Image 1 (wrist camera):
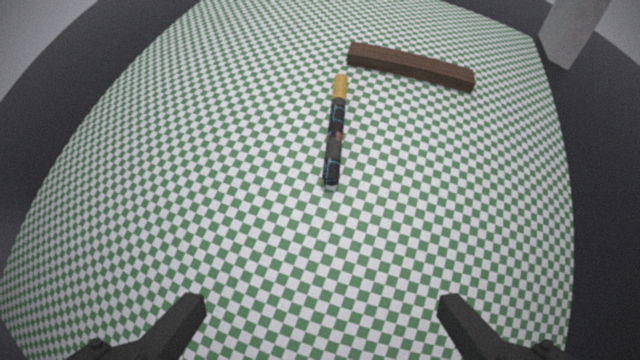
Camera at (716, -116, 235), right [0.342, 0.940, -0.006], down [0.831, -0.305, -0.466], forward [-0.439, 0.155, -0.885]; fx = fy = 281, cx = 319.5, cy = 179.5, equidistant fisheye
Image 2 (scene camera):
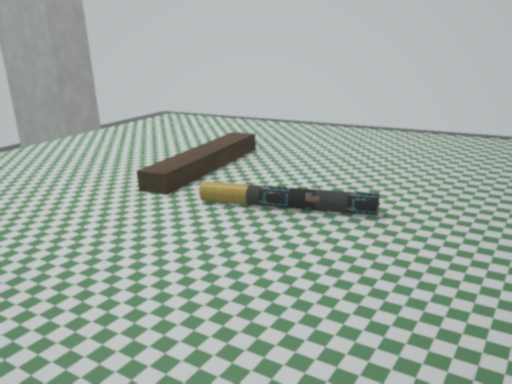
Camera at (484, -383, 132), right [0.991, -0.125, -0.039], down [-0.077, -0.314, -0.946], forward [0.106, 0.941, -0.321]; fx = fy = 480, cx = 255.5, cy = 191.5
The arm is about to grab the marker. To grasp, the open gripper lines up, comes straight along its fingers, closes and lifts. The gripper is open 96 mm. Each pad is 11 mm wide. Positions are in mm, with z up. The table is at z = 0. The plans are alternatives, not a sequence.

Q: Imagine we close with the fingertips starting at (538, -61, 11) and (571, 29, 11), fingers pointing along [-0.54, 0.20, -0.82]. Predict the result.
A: It's held firmly, and lifts cleanly.

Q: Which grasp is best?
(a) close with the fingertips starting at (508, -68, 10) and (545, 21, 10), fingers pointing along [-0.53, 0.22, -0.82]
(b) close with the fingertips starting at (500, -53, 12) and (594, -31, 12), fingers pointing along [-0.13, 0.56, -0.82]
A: (a)

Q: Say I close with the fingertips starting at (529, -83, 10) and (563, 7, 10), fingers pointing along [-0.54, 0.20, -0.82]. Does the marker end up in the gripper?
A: Yes

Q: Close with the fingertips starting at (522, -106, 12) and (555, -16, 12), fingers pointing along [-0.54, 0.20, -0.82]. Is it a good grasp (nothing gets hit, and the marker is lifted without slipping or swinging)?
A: Yes

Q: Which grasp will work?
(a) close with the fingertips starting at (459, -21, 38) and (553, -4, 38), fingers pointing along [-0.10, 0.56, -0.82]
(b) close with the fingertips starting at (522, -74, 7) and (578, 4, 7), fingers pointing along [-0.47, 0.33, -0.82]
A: (b)

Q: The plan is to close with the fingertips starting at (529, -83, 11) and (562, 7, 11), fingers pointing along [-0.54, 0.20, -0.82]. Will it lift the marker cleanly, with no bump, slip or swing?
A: Yes
